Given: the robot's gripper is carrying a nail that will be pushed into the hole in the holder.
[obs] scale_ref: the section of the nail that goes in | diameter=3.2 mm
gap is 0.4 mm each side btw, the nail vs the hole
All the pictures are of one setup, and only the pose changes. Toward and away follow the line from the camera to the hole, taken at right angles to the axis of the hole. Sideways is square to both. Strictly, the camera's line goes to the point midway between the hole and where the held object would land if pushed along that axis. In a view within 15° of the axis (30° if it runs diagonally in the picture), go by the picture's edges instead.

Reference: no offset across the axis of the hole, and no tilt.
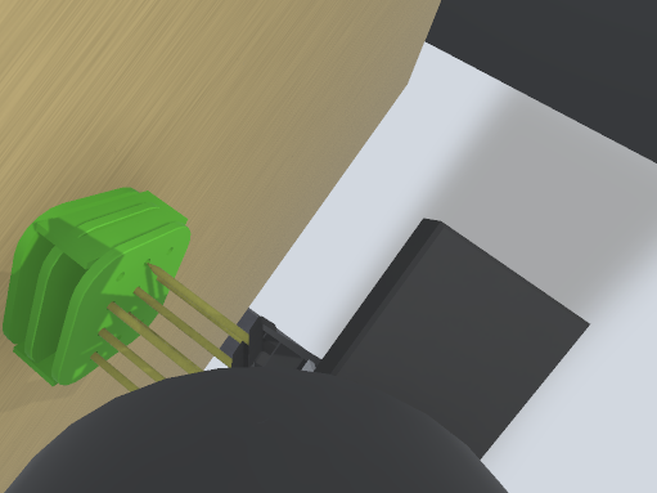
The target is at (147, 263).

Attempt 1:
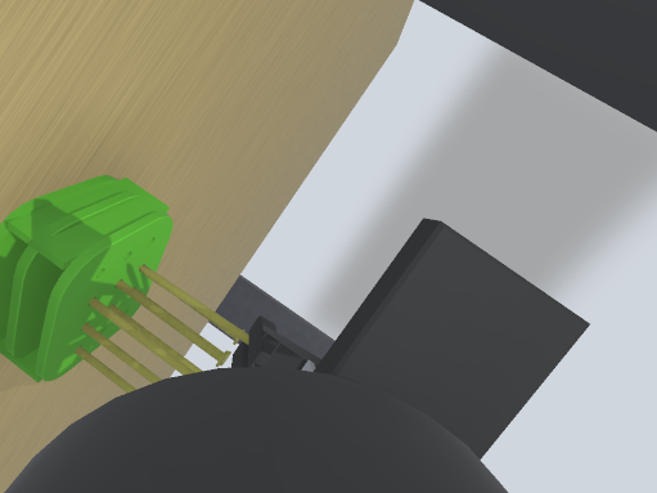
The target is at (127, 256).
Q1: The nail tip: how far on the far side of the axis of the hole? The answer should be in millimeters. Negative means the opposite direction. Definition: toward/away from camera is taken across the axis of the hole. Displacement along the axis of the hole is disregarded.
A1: -1.8
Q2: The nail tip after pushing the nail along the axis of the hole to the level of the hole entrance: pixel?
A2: (125, 256)

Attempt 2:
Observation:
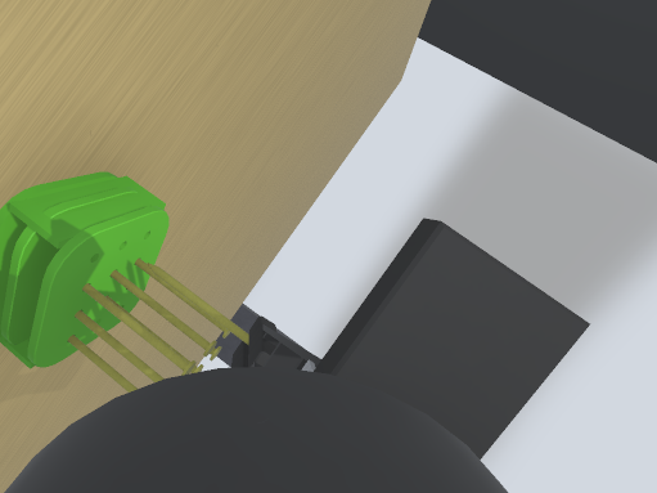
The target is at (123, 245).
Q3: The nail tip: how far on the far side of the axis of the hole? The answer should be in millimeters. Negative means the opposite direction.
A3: 1.0
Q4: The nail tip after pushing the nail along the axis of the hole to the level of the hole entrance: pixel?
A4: (124, 245)

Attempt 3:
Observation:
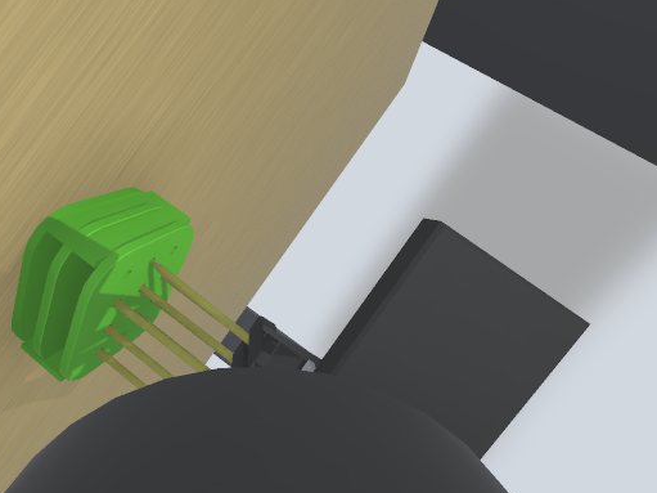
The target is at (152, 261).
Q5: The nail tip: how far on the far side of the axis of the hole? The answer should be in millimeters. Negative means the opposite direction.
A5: -2.4
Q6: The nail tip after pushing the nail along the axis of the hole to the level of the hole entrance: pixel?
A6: (150, 260)

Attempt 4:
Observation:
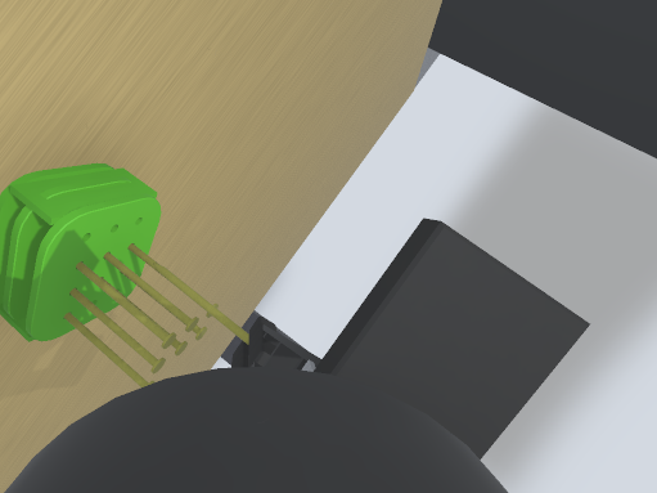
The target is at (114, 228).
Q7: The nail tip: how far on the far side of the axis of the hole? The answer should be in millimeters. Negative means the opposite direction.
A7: -3.4
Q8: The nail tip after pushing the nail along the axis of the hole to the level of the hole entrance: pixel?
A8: (108, 228)

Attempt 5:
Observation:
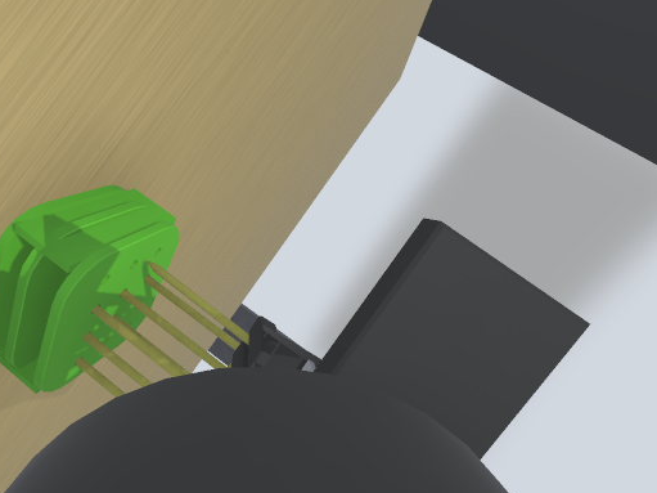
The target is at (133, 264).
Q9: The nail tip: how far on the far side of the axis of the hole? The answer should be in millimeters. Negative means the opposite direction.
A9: 4.0
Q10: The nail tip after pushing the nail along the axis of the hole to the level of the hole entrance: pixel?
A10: (143, 258)

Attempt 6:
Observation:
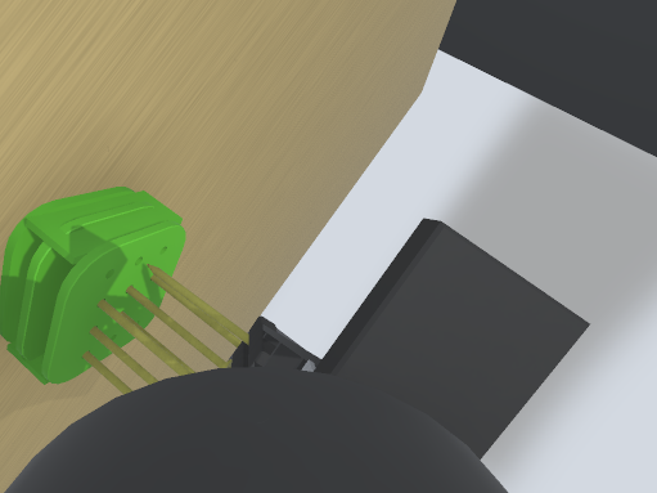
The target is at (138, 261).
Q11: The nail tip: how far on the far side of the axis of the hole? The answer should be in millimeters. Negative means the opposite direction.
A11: 1.7
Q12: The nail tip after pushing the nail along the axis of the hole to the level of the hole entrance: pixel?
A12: (142, 260)

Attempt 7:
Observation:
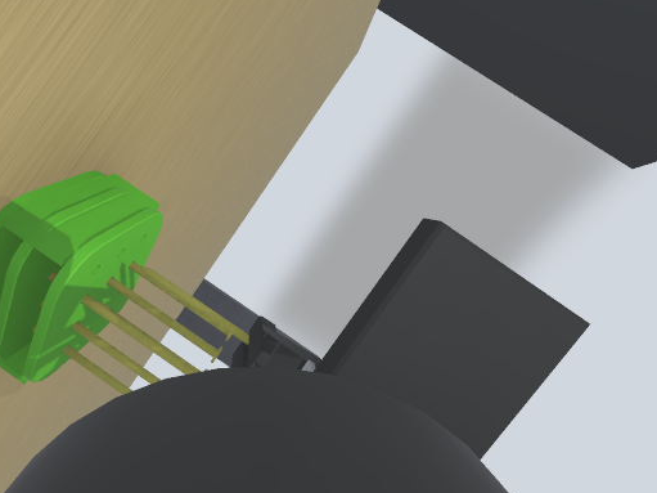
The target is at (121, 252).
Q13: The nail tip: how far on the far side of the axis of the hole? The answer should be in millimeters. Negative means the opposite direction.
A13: 0.2
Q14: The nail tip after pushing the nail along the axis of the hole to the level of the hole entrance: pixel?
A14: (121, 253)
